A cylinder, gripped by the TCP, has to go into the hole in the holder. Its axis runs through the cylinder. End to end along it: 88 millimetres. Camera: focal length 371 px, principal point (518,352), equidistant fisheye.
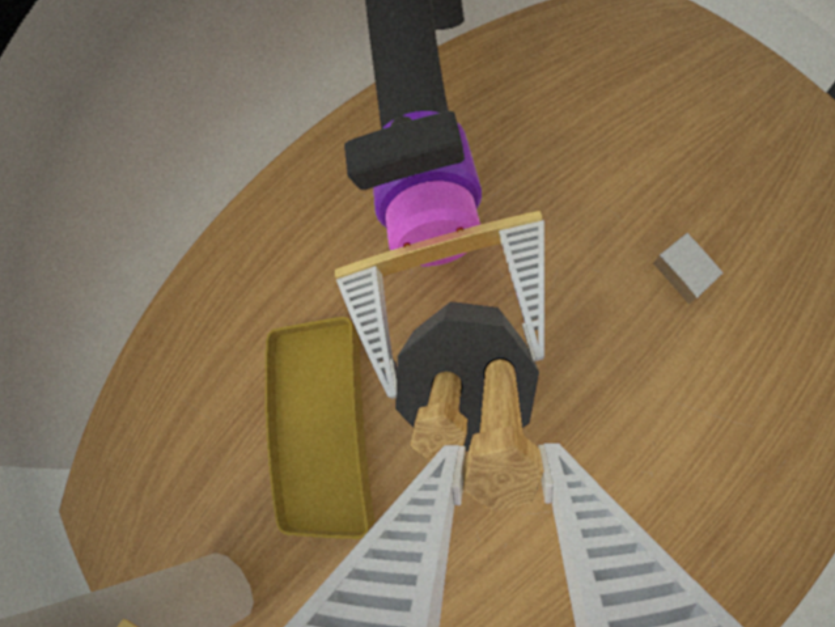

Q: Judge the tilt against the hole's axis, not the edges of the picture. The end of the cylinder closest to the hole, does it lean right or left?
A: It leans right.
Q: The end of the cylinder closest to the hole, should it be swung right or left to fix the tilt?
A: It should be swung left.
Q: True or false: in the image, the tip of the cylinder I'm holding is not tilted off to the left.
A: True
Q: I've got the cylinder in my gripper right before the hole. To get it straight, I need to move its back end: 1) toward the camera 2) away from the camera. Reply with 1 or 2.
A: 2
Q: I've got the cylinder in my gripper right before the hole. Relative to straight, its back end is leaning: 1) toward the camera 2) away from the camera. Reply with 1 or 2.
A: 1
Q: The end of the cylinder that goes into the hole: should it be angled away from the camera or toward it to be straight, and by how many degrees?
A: Toward the camera, 2°
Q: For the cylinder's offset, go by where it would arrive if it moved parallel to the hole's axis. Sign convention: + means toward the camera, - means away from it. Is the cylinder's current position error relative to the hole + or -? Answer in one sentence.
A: The error is +.
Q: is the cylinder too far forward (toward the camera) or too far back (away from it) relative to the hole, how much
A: too far forward, 3 mm
